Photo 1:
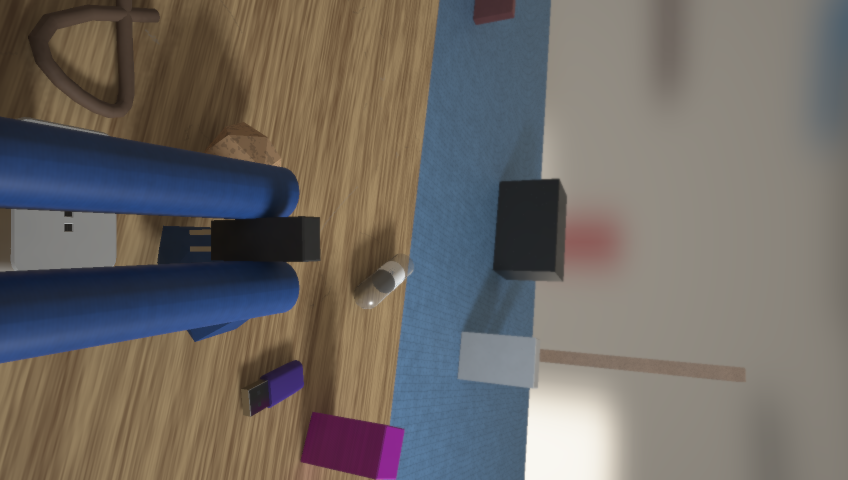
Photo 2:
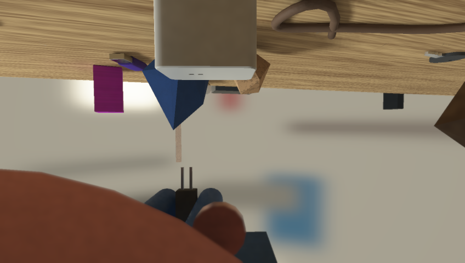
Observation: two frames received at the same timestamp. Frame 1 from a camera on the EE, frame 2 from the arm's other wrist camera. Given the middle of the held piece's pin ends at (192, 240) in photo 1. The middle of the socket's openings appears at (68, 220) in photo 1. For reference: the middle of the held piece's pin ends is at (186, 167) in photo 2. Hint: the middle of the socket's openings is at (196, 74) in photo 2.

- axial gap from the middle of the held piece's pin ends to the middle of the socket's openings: 37 mm
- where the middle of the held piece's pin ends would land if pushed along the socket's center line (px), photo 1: (83, 240)
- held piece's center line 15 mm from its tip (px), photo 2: (186, 204)
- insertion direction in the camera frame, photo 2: [0.00, -1.00, -0.05]
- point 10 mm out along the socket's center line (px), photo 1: (95, 219)
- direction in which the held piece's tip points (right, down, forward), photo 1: [-0.86, 0.01, 0.51]

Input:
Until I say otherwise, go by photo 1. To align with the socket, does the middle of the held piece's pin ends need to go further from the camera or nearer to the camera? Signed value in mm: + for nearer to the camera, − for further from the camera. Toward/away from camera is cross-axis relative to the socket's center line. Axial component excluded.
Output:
+3

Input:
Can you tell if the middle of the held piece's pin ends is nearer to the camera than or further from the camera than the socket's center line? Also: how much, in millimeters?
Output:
3 mm further
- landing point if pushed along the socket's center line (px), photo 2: (185, 76)
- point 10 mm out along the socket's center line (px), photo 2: (196, 100)
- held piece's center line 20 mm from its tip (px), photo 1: (256, 239)

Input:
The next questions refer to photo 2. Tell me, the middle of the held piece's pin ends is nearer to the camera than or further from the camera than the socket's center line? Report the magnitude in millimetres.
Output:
4 mm further

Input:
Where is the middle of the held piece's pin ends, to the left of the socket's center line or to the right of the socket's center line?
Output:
left
